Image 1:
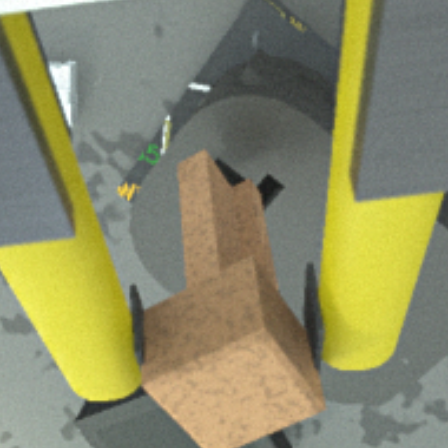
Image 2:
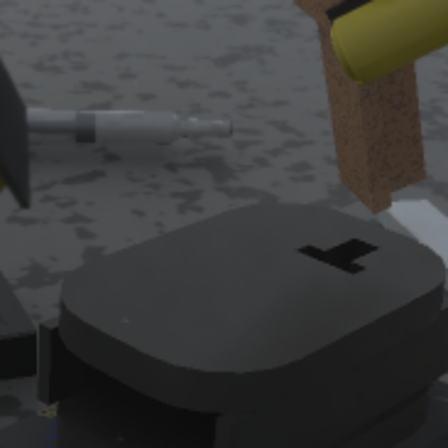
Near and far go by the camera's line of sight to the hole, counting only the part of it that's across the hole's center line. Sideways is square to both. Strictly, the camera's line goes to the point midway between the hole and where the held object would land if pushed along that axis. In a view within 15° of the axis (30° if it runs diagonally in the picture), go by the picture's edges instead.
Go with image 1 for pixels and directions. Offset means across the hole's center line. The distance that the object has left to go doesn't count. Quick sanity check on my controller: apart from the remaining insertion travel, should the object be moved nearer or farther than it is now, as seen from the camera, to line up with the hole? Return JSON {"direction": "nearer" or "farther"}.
{"direction": "farther"}
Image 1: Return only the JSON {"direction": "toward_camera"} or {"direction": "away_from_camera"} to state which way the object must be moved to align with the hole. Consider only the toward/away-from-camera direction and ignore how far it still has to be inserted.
{"direction": "away_from_camera"}
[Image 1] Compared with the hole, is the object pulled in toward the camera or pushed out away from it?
Pulled in
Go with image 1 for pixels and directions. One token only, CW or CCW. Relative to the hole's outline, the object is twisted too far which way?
CW
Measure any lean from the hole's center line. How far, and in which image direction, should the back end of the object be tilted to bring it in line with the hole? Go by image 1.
19° to the left
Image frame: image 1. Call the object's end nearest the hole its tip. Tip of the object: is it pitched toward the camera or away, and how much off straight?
Toward, 4°
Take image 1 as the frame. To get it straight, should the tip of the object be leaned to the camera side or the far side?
Lean it 4° to the far side.
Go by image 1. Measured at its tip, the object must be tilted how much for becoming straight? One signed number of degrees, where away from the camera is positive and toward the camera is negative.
+4°
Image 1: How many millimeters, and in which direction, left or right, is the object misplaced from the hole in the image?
5.1 mm, left
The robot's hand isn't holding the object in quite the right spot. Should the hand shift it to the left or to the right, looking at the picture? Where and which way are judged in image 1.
It should shift it to the right.
